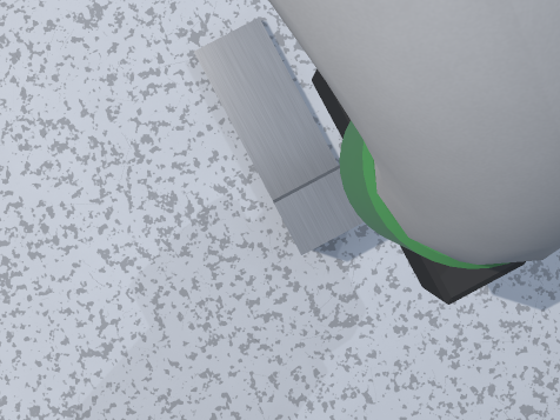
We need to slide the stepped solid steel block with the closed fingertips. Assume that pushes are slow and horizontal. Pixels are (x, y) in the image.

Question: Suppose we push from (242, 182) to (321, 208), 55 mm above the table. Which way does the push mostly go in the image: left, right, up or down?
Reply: right

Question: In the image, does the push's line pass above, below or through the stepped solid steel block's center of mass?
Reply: Below it

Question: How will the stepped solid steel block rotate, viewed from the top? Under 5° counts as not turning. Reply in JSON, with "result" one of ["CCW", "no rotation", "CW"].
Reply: {"result": "CCW"}
